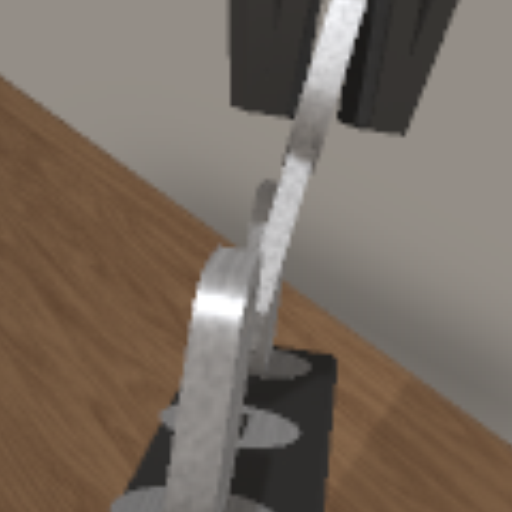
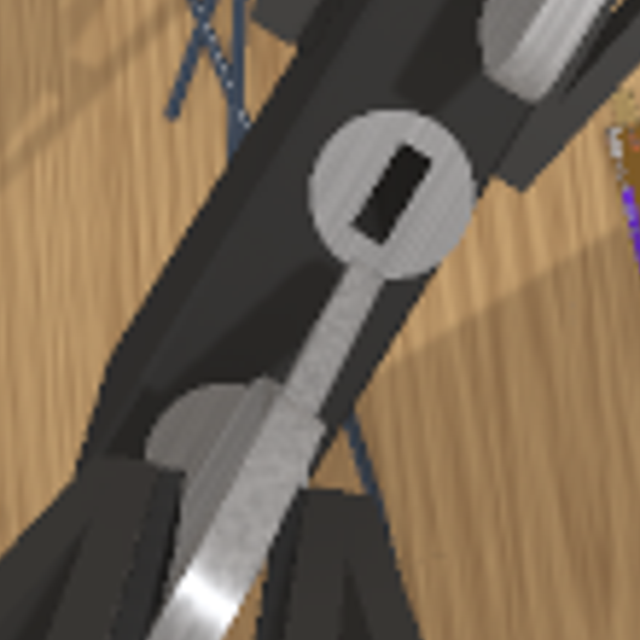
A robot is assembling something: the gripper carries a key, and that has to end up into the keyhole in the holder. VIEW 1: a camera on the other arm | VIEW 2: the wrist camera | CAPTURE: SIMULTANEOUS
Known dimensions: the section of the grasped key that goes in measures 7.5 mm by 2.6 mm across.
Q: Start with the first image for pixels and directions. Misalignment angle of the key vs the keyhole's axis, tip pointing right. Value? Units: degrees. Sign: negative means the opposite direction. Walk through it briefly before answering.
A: Tip at (242, 348)
30 mm back along its center line: (327, 72)
If it were straight, that would be at (284, 44)
The difference has a component of 47.4 px right
At about 9.23 px/mm, that's 47.4 / 9.23 = 5.1 mm
Its rear end leans asin(5.1 / 30) = 10° that way, so its tip points left
=> -10

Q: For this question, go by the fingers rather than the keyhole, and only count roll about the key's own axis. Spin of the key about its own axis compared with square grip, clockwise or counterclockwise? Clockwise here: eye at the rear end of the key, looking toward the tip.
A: Clockwise

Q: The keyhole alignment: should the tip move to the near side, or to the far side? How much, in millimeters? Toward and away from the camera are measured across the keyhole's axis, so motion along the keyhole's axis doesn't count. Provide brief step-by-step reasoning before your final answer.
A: The first image: tip at (242, 348), keyhole at (229, 424)
The second image: tip at (361, 277), keyhole at (392, 193)
Let g be the gap along the axis, d the offset away from the first image's camera, and s the offset to the right in the first image
s ≈ 0.2 mm
In the first image it looks 6.9 mm out along the axis: 0.96 g + 0.26 d = 6.9
In the second image it looks 5.9 mm out along the axis: 0.37 g + 0.81 d - 0.45 s = 5.9
Solving: g = 5.9 mm, d = 4.7 mm
=> Near side, 4.7 mm

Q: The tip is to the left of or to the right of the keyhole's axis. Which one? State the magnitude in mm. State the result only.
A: Right, 0.2 mm

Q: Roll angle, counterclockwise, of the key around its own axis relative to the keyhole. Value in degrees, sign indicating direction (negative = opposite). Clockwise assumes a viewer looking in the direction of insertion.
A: 3

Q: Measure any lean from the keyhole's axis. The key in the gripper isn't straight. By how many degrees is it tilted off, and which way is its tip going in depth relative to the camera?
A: 22°, tip toward the camera

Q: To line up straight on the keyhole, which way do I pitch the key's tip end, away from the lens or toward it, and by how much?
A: Away from the lens, 22°
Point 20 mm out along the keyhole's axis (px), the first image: (260, 207)
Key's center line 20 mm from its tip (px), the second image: (263, 470)
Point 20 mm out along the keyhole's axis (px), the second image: (393, 307)
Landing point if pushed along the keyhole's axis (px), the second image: (362, 245)
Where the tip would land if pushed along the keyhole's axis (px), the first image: (233, 410)

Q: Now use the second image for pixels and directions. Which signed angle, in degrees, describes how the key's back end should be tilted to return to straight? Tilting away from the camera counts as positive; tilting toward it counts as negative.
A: -15°

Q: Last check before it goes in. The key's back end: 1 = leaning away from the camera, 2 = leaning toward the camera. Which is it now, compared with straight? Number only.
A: 1
